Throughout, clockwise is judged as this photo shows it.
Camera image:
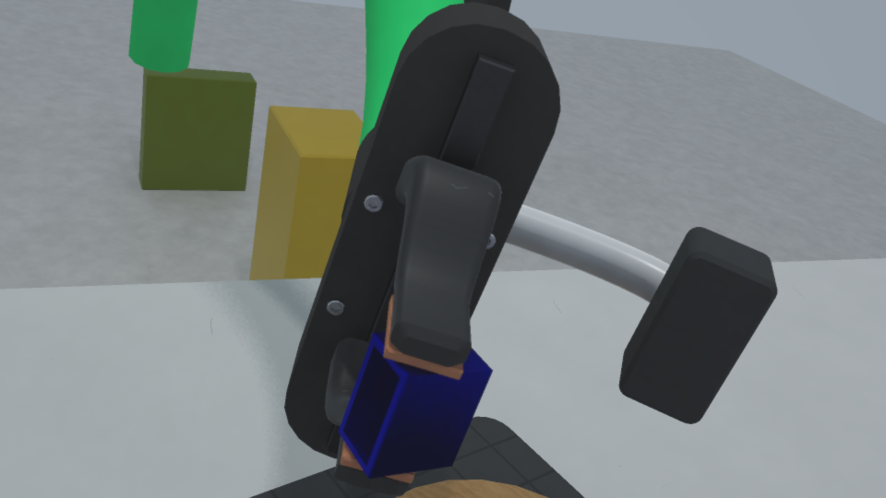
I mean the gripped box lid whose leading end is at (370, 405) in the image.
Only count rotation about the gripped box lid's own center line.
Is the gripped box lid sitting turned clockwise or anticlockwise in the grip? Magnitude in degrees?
4° anticlockwise
